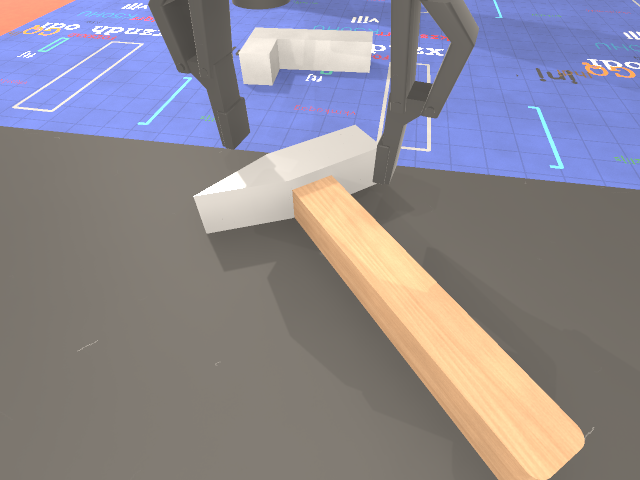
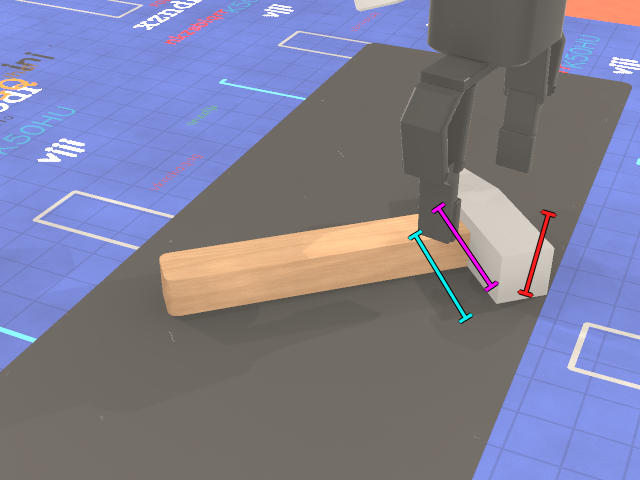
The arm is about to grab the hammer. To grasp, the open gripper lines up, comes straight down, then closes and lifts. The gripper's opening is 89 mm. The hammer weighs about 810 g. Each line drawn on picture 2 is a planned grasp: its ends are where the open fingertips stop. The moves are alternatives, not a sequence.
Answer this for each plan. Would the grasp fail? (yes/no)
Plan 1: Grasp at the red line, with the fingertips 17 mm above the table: yes
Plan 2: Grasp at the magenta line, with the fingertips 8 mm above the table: yes
